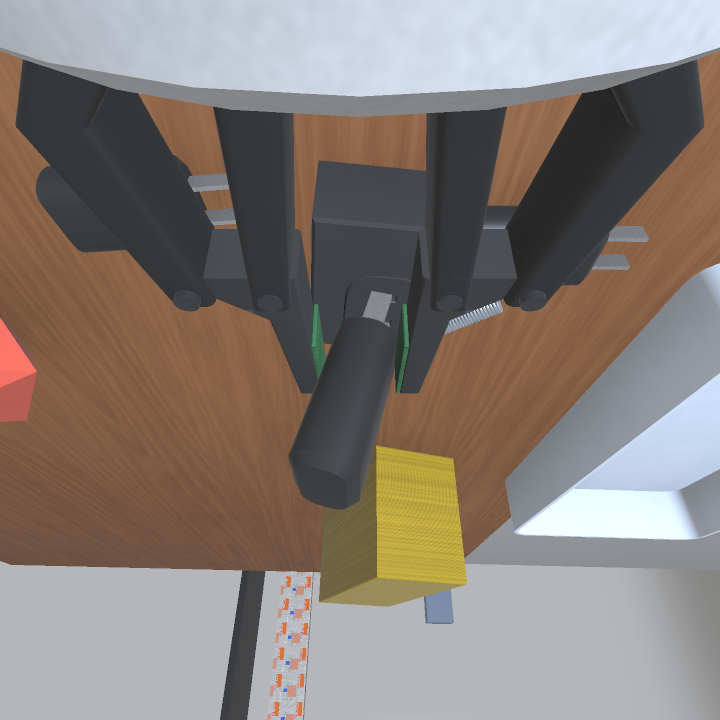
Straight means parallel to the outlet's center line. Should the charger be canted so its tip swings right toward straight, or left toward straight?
Left
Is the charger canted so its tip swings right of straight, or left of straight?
Right
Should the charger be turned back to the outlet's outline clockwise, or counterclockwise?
clockwise
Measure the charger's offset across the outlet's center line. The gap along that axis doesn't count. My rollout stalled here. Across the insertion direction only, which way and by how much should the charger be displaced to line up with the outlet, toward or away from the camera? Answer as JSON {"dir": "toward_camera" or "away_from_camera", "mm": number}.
{"dir": "away_from_camera", "mm": 12}
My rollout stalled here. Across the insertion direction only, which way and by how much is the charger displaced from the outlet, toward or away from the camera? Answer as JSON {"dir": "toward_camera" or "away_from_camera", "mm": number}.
{"dir": "toward_camera", "mm": 12}
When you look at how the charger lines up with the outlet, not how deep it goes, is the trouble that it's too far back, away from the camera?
No
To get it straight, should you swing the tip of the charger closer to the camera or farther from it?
closer
